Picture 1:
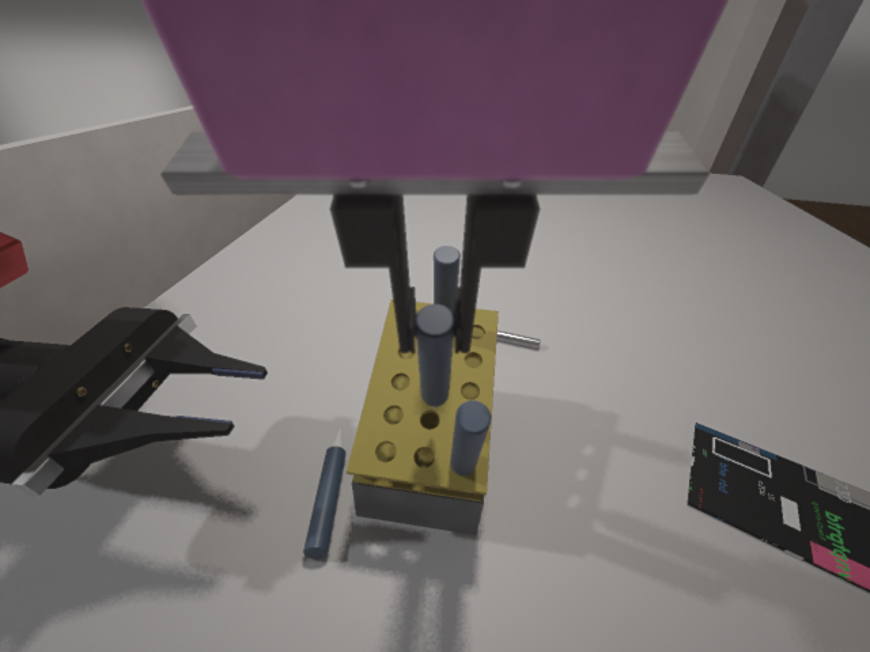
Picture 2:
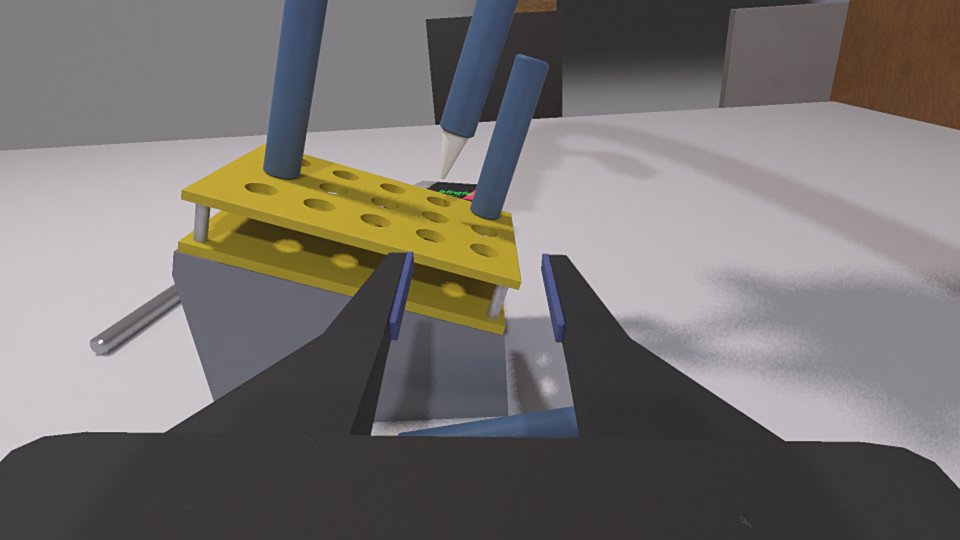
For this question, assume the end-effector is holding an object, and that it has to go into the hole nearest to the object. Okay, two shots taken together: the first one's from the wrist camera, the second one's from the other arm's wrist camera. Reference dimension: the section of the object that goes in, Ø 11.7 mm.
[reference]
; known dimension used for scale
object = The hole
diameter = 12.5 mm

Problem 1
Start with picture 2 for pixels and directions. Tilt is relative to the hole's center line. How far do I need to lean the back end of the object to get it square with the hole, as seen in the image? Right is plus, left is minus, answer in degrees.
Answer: -2.0°
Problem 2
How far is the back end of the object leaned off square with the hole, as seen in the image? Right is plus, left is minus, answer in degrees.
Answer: 2.0°
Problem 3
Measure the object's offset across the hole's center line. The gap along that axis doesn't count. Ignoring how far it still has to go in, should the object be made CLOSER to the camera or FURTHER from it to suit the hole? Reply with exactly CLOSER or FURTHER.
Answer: CLOSER
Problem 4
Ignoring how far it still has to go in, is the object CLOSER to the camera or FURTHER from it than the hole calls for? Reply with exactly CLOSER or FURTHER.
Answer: FURTHER
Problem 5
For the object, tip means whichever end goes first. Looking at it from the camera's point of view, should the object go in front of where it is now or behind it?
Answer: front
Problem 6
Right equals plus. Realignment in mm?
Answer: 1.7 mm
